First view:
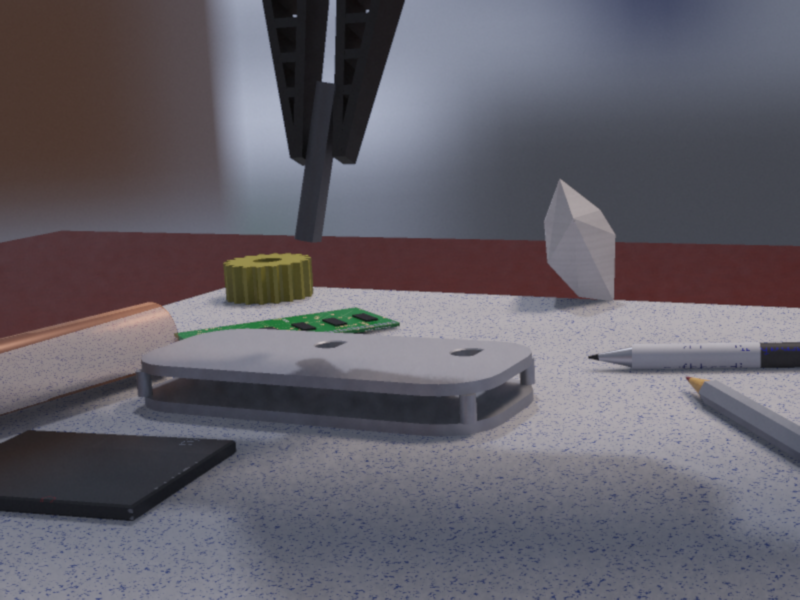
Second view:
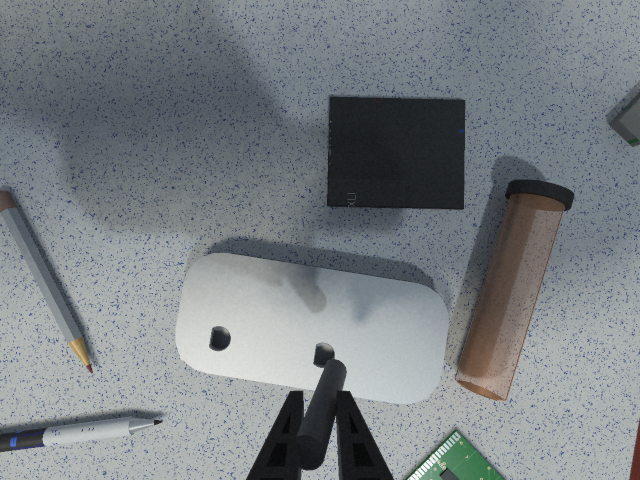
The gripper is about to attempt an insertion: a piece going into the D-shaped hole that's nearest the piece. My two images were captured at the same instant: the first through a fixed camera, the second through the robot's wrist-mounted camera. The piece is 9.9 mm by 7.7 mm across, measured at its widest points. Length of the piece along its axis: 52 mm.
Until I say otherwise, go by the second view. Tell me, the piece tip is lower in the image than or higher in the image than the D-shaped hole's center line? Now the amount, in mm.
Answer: 2.8 mm higher

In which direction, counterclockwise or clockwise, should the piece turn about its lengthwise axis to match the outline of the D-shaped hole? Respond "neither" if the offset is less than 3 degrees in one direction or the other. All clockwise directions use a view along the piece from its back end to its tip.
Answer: clockwise

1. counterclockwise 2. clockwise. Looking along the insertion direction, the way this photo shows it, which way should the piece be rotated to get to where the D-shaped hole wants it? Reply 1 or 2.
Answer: 2

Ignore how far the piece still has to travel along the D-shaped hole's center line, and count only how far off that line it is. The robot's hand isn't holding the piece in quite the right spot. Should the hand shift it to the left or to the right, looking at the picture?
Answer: It should shift it to the left.

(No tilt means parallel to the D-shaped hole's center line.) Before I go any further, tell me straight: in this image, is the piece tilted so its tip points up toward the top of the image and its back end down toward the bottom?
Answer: Yes
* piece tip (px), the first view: [309, 240]
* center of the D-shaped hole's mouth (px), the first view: [331, 344]
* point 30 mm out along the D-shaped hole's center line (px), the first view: [325, 256]
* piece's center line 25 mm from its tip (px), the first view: [319, 166]
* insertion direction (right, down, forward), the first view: [0.05, 0.98, 0.19]
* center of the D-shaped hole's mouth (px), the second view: [322, 355]
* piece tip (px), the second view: [334, 371]
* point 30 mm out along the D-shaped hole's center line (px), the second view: [323, 374]
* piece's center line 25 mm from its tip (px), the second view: [323, 402]
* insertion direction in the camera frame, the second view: [0.00, 0.03, 1.00]
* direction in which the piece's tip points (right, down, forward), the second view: [0.17, -0.09, 0.98]
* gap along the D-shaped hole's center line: 35.9 mm
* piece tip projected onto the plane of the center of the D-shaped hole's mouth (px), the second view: [331, 349]
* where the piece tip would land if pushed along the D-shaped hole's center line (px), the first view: [316, 346]
